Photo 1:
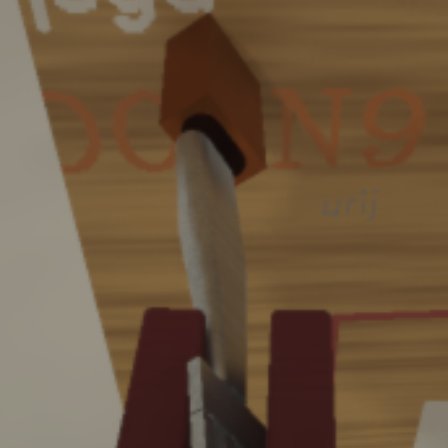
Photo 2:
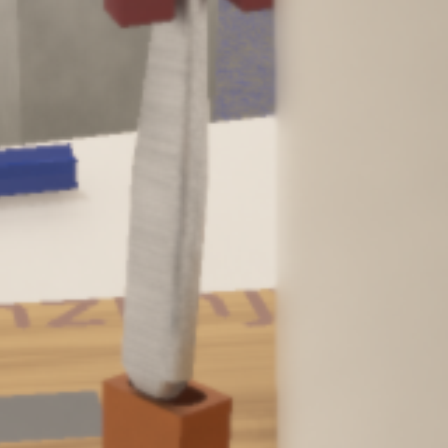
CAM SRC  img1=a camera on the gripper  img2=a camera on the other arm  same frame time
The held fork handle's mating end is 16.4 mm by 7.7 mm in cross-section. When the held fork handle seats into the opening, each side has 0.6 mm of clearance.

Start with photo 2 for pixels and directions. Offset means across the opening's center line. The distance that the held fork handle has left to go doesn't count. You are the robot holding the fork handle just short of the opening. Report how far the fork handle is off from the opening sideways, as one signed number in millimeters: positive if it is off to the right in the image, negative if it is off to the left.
-2 mm
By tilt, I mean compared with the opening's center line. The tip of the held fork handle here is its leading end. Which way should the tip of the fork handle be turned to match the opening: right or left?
Right
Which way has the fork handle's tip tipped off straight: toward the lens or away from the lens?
Toward the lens, by 6°.
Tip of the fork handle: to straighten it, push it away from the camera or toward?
Away
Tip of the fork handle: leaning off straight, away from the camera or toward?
Toward
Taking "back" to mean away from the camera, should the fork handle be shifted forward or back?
back
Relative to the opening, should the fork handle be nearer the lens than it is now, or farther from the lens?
Farther
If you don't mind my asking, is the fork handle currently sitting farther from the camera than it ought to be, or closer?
closer
